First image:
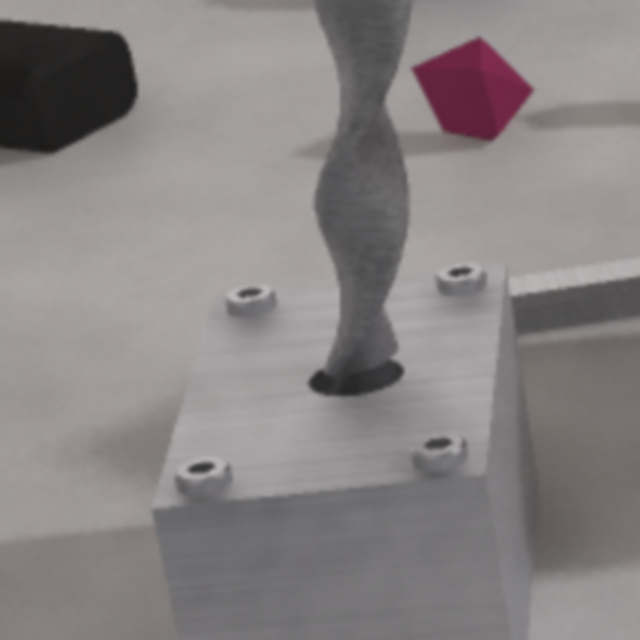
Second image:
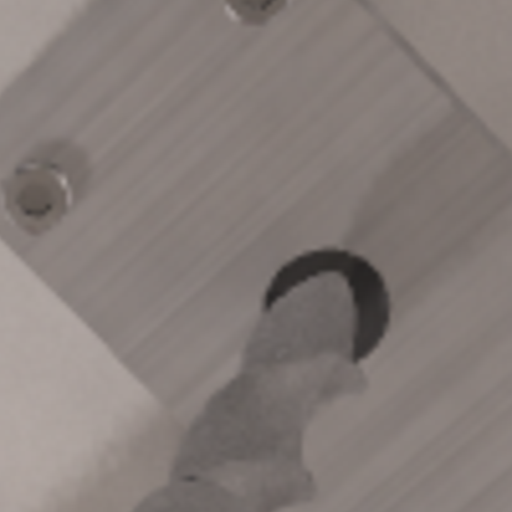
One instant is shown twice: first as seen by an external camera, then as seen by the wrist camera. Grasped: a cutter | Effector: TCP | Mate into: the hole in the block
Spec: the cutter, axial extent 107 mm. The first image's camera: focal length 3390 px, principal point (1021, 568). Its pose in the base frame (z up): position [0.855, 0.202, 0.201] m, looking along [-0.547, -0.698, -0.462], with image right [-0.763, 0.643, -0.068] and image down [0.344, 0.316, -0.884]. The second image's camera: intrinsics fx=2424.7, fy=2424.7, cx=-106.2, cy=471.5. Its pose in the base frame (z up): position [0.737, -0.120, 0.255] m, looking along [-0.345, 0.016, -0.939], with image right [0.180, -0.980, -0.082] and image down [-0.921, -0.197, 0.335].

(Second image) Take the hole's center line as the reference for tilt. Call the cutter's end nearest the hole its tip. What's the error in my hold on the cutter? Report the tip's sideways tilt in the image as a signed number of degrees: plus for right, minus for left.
12.8°
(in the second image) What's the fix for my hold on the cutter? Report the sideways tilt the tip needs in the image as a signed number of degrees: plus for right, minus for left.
-12.8°
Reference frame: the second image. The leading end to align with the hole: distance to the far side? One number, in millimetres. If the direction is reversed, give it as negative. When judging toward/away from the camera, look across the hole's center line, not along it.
-1.2
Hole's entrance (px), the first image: (356, 376)
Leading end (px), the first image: (361, 358)
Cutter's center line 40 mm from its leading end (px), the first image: (362, 74)
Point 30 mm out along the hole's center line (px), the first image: (316, 150)
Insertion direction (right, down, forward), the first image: [0.07, 0.88, 0.46]
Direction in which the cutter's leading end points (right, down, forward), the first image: [-0.12, 0.80, 0.58]
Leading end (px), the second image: (327, 328)
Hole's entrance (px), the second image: (326, 310)
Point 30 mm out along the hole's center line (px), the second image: (357, 409)
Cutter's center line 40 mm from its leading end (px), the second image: (249, 465)
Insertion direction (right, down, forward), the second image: [0.08, -0.34, 0.94]
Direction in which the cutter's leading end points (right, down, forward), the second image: [0.31, -0.32, 0.89]
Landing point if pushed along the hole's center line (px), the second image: (325, 322)
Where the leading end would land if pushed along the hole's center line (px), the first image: (363, 373)
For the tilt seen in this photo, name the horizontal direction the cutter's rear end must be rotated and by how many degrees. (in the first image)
Left, 8.2°
